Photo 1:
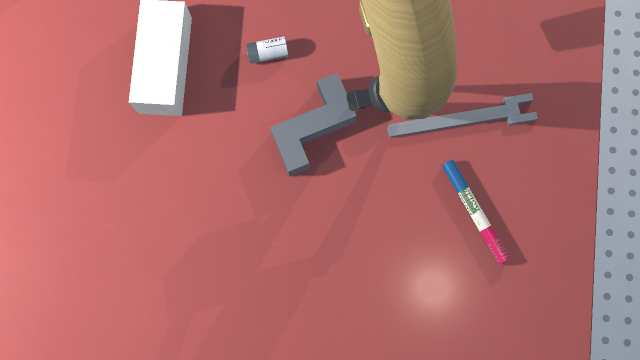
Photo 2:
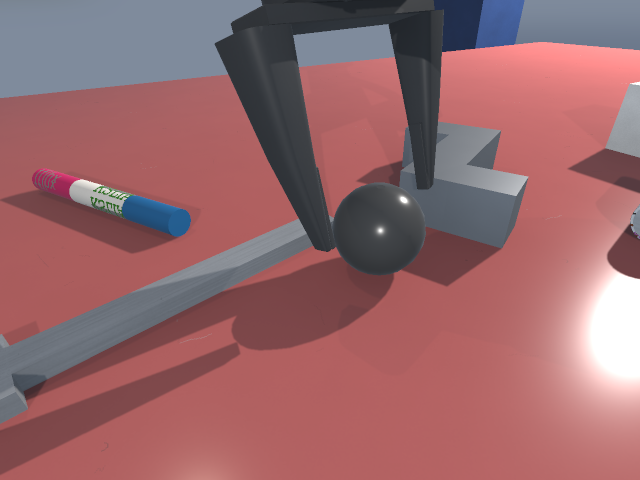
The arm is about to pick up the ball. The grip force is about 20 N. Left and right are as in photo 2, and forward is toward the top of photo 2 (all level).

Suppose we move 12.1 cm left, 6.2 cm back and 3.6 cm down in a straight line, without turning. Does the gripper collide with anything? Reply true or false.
true
